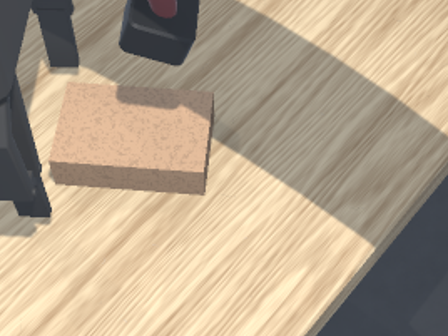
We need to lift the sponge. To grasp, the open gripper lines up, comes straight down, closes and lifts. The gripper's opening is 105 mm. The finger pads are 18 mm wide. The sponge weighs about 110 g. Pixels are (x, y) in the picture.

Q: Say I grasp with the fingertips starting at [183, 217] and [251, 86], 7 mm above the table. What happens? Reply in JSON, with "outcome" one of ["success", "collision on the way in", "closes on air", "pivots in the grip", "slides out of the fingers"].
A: {"outcome": "slides out of the fingers"}
